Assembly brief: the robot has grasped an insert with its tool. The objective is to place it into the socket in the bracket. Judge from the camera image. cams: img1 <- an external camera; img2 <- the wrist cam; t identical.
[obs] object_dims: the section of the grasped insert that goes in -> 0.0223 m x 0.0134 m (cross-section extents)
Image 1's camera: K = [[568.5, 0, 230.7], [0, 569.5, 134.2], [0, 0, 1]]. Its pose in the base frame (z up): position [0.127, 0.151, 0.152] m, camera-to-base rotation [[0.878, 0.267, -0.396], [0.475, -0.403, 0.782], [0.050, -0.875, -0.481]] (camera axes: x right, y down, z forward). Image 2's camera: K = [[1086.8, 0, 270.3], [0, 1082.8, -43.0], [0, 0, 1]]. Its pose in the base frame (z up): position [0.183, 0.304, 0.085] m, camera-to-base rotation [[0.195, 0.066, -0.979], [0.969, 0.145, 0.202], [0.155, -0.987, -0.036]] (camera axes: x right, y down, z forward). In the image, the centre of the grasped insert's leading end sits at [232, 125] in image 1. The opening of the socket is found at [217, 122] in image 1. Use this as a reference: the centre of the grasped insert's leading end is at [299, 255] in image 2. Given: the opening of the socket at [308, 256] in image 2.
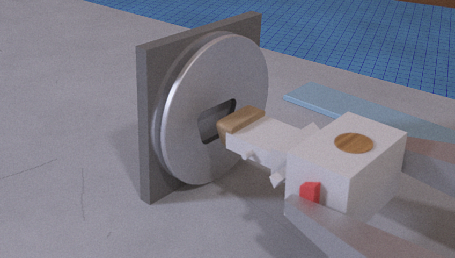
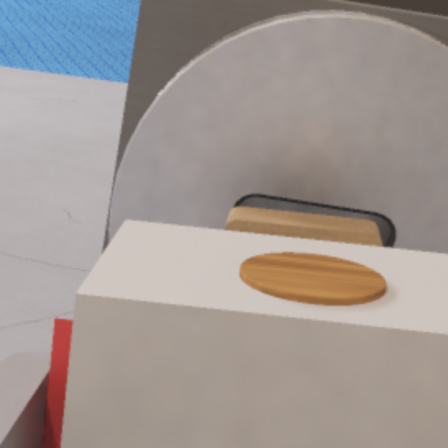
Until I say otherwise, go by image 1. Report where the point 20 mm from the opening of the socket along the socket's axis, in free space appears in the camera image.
[251, 137]

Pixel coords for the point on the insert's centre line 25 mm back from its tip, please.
[278, 145]

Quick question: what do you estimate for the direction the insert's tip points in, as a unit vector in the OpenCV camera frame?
[-0.75, -0.33, 0.58]

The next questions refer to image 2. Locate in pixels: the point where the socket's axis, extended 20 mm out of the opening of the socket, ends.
[312, 300]

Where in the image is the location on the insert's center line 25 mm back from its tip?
[299, 310]

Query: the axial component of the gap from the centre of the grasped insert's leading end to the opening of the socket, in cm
1.09

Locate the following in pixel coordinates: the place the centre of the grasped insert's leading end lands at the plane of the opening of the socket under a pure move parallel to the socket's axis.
[298, 234]

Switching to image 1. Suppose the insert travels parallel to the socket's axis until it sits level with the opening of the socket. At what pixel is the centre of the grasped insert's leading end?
[214, 117]

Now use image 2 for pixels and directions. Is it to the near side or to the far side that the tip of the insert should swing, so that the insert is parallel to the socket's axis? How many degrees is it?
1.9 degrees to the near side

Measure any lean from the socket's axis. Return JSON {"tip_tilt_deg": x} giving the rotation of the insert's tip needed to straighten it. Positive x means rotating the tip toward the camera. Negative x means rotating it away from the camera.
{"tip_tilt_deg": 1.9}

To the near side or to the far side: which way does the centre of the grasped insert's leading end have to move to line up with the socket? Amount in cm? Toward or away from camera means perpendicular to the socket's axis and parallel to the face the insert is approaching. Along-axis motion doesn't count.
0.37 cm to the far side

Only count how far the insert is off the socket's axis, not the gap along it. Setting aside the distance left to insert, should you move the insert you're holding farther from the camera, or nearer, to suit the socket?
Farther

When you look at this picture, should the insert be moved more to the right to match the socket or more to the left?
right

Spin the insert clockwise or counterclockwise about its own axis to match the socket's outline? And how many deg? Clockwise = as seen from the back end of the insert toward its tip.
3.3 degrees clockwise

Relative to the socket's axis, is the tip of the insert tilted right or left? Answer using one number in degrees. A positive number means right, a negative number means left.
+1.0

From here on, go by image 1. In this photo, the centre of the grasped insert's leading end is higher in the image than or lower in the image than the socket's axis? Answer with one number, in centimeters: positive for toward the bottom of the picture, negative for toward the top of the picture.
-0.15
